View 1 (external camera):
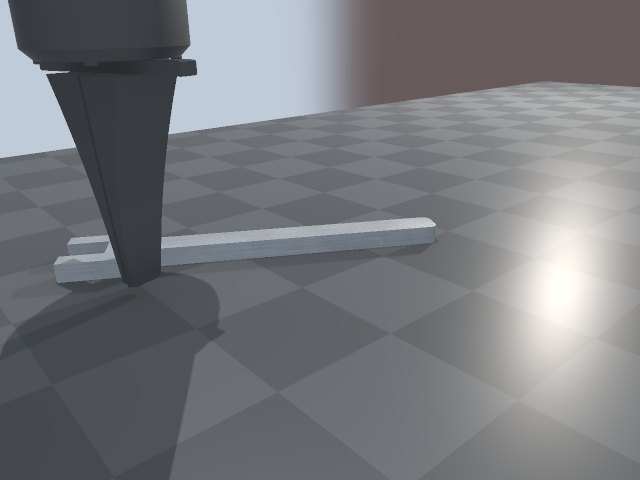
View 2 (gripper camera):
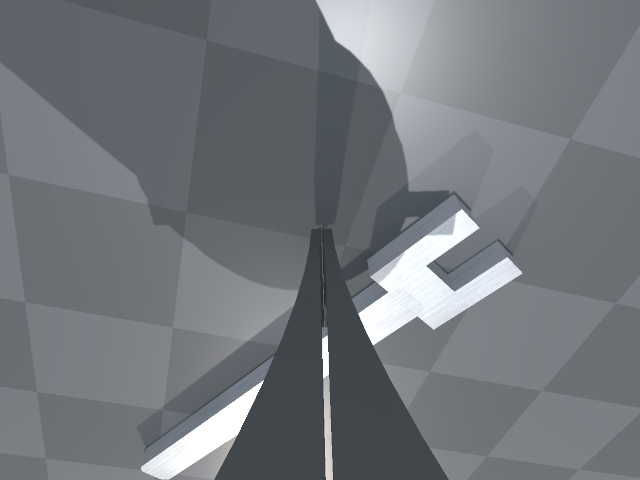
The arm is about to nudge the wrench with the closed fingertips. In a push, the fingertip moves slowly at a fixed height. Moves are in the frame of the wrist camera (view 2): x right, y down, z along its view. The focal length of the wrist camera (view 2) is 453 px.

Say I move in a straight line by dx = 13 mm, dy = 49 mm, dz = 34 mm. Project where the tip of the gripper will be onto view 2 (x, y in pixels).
(350, 357)

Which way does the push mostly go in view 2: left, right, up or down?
down

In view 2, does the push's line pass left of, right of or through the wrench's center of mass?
Right of it

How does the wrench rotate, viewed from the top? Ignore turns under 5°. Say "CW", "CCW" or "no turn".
CW

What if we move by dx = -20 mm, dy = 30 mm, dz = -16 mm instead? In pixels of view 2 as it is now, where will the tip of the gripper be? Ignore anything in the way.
(262, 339)
